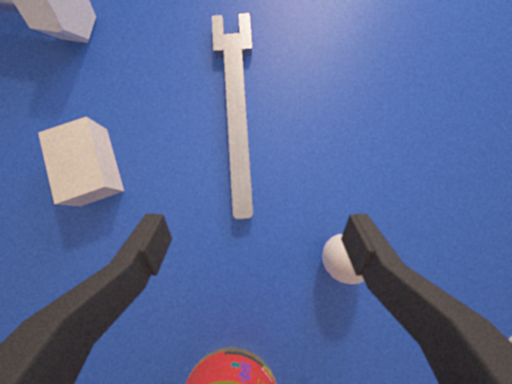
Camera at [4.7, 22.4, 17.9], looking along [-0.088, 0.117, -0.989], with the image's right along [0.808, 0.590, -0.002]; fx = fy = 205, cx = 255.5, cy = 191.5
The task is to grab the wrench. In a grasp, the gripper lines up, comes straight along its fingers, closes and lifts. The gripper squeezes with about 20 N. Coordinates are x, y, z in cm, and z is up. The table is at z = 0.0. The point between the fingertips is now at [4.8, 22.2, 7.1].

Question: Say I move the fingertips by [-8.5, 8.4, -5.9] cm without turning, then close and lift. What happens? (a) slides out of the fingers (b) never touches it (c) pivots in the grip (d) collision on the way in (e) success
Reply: e

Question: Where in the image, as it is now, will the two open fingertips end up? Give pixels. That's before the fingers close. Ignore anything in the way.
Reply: [183, 90] and [286, 90]

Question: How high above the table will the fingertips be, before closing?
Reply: 1.2 cm

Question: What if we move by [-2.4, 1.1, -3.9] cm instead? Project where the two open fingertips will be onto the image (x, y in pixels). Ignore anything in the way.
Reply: [174, 193] and [301, 193]

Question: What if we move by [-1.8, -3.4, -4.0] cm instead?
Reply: [142, 250] and [272, 250]

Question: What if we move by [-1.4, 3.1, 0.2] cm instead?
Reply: [183, 163] and [355, 163]

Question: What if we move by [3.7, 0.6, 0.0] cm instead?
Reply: [232, 261] and [412, 261]
